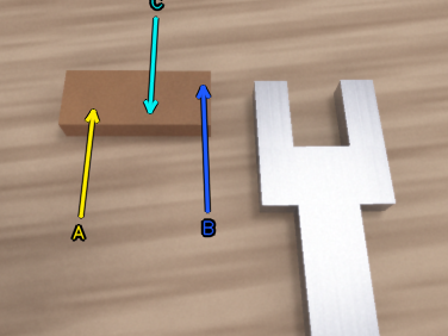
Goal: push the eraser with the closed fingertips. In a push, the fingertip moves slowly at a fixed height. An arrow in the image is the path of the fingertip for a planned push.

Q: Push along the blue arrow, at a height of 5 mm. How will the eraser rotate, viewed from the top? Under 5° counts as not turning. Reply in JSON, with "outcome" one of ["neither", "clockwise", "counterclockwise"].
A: {"outcome": "counterclockwise"}
